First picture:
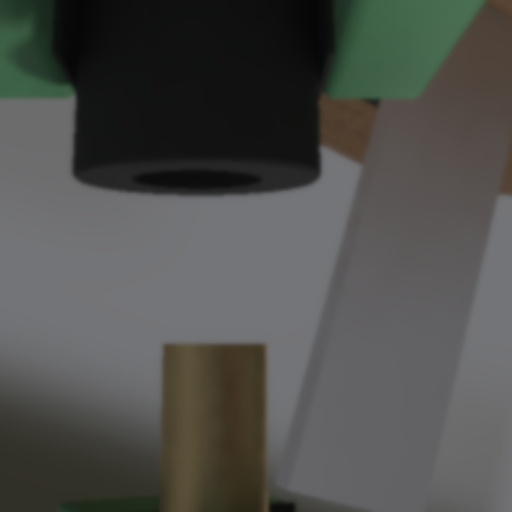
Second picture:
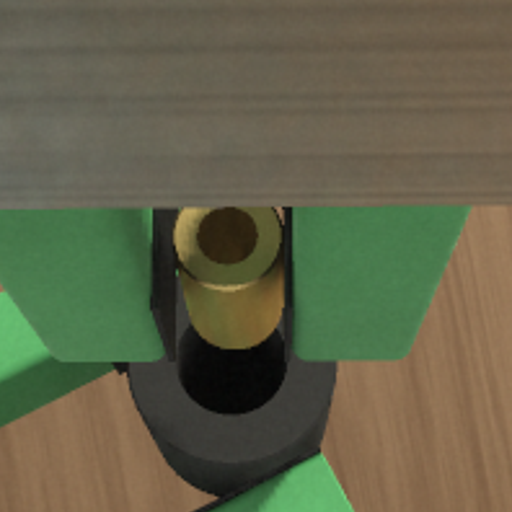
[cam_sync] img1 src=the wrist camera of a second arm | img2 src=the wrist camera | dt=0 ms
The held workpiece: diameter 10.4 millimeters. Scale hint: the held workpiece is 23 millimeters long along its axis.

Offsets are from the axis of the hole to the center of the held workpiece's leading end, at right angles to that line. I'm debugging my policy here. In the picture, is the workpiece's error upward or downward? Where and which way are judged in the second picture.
Upward

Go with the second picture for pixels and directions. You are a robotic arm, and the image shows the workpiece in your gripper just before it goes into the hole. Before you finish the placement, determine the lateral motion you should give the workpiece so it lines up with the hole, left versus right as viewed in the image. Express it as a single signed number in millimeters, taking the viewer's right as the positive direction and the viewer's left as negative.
-0.9 mm

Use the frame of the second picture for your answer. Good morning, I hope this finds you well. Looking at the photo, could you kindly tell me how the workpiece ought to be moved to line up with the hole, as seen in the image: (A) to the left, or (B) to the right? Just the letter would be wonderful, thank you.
A

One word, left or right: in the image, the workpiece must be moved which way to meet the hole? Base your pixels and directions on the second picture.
left
